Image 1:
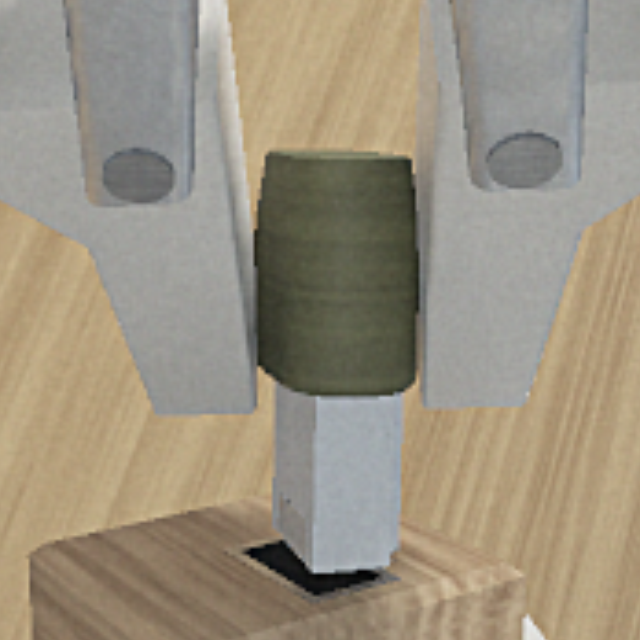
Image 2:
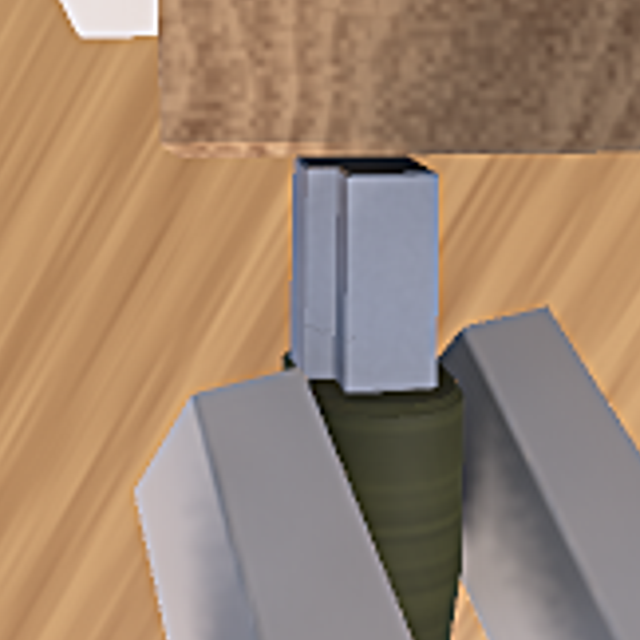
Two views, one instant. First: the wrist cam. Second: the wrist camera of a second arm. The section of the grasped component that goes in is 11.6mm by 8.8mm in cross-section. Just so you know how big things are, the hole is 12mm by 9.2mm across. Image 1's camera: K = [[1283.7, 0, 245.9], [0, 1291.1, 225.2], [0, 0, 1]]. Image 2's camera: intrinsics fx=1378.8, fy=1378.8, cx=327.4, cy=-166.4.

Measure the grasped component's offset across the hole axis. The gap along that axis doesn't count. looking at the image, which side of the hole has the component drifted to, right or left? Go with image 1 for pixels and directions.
right
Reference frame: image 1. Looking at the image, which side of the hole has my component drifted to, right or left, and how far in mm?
Right, 1.6 mm
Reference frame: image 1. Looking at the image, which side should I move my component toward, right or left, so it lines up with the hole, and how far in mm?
Left, 1.6 mm
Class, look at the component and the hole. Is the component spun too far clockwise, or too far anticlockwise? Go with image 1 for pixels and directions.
clockwise
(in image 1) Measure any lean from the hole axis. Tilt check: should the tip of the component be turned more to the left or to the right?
right
